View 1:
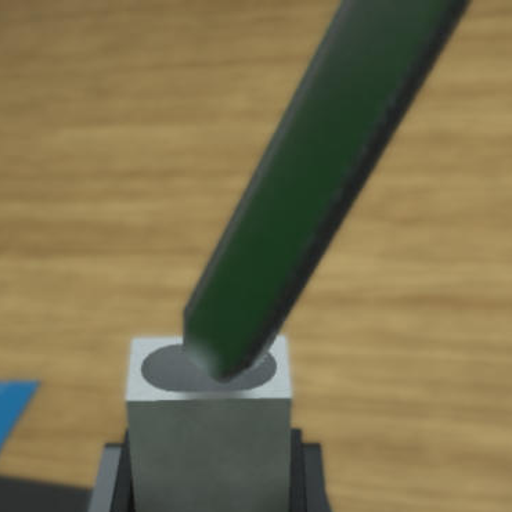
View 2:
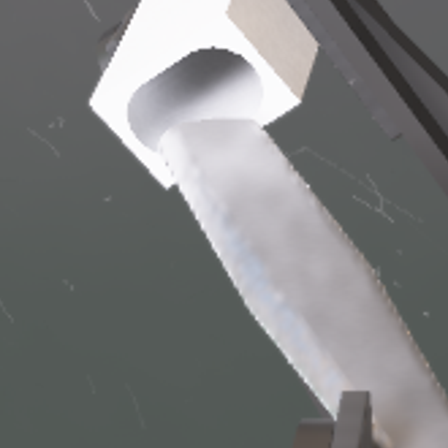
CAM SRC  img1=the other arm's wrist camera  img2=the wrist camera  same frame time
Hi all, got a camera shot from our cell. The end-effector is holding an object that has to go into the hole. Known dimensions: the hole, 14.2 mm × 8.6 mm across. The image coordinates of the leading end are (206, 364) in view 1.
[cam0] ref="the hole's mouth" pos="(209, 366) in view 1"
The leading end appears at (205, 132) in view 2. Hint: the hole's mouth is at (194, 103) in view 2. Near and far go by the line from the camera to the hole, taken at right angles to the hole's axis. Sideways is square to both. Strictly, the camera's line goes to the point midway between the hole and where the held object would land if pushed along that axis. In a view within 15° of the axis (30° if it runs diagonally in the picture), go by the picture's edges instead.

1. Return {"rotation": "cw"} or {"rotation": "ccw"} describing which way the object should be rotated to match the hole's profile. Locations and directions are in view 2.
{"rotation": "ccw"}
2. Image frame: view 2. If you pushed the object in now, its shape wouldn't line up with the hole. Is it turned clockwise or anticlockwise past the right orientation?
It's turned clockwise past it.
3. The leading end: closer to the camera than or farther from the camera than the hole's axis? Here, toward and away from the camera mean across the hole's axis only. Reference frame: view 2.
Farther
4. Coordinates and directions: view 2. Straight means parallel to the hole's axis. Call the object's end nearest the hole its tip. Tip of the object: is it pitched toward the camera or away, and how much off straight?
Away, 21°
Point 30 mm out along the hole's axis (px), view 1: (200, 92)
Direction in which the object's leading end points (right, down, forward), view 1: [-0.42, 0.73, 0.53]
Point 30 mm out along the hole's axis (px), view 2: (123, 273)
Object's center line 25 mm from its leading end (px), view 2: (254, 205)
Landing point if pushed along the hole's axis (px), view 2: (209, 122)
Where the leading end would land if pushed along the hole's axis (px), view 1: (207, 380)
